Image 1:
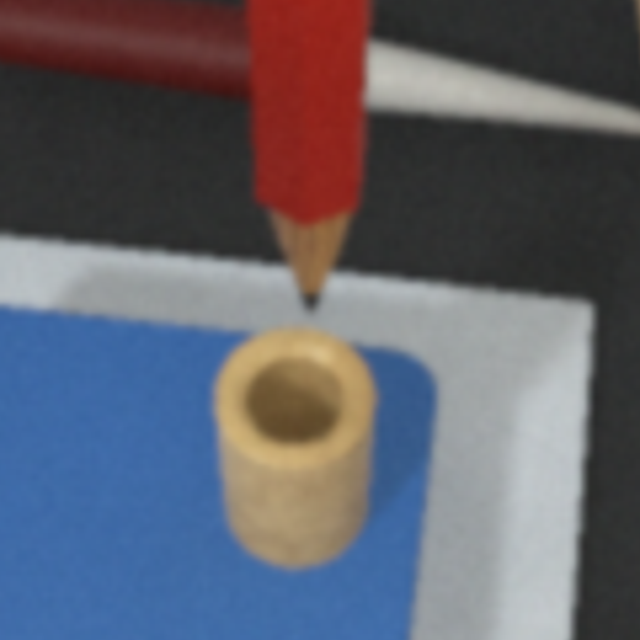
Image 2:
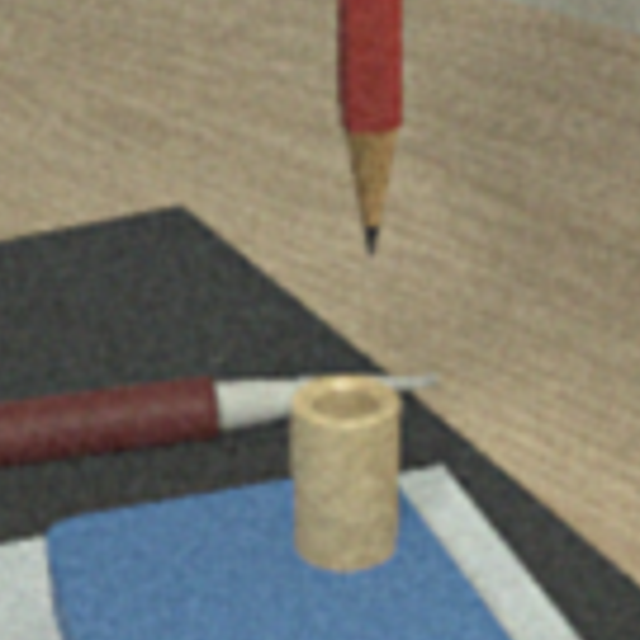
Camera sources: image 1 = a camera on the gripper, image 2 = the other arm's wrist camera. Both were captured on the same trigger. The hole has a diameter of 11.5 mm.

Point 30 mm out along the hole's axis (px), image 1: (292, 252)
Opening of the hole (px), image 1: (294, 394)
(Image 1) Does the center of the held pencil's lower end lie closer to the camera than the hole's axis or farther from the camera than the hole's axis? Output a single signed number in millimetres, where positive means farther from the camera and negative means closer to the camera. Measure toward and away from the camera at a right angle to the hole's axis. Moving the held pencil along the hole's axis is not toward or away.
-6.0
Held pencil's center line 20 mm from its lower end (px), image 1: (310, 193)
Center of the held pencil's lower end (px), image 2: (371, 254)
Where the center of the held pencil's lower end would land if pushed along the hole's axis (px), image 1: (310, 440)
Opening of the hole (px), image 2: (345, 398)
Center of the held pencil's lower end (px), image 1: (310, 309)
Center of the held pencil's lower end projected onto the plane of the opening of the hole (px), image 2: (370, 411)
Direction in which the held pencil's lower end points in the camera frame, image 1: [0.00, 0.47, 0.88]
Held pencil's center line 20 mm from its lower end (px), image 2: (370, 137)
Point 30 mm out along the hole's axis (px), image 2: (344, 237)
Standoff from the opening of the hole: 28.7 mm
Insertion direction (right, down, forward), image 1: [0.00, 0.47, 0.88]
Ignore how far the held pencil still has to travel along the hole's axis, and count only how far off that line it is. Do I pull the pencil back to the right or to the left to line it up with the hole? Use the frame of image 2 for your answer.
left
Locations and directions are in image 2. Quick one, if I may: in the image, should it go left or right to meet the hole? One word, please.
left
